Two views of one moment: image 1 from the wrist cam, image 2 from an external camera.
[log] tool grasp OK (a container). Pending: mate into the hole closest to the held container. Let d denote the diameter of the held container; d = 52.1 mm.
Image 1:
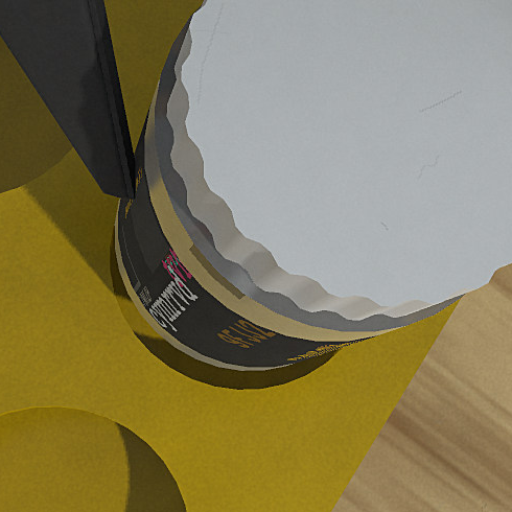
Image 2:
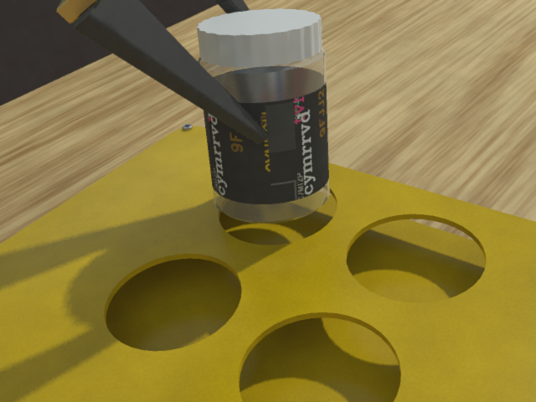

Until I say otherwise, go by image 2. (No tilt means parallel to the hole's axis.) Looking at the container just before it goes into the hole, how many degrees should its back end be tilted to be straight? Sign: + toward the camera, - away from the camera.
+8°

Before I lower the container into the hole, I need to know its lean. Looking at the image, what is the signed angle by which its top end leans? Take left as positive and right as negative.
-3°

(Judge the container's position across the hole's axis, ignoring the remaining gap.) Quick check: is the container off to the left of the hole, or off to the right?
It's off to the left.

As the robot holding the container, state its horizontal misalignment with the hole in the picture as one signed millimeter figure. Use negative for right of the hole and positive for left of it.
+1.9 mm
